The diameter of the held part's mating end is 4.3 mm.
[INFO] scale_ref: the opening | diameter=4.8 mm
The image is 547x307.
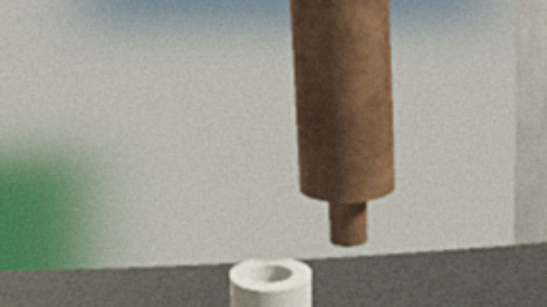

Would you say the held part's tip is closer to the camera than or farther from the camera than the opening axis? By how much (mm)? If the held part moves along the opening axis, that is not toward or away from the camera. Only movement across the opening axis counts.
6.3 mm farther
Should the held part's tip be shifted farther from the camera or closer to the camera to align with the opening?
closer
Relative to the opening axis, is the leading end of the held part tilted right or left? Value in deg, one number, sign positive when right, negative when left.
2
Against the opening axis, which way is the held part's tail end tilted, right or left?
left
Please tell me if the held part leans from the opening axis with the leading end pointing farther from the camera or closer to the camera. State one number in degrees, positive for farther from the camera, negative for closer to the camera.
-4
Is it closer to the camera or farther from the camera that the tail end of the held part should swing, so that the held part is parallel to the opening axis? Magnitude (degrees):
4 degrees closer
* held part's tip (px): (348, 241)
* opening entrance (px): (270, 273)
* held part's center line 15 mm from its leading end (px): (344, 107)
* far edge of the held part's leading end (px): (348, 235)
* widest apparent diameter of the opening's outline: 45 px
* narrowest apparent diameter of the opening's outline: 18 px
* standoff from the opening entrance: 1.0 mm
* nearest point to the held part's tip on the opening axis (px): (270, 264)
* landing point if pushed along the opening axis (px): (348, 250)
